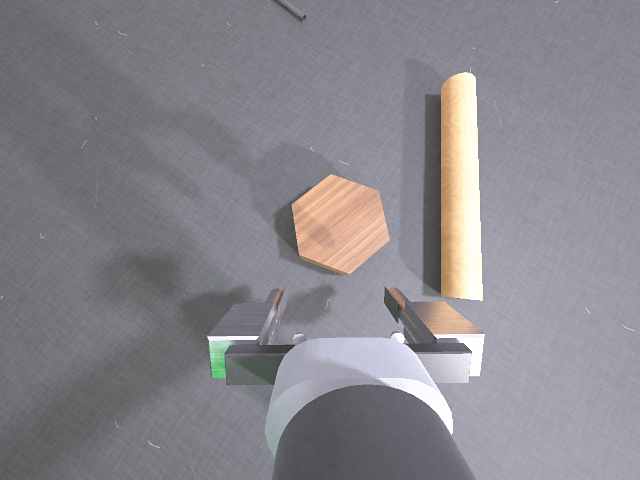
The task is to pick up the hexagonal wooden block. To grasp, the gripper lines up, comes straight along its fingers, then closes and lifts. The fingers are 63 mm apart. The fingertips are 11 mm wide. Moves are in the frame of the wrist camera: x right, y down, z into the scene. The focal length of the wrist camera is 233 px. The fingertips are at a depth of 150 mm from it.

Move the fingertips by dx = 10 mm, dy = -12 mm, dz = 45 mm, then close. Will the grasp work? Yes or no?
No

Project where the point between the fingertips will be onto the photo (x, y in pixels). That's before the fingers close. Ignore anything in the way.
(344, 267)

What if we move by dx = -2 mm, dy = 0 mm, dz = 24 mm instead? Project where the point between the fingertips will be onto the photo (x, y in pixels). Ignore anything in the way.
(330, 287)
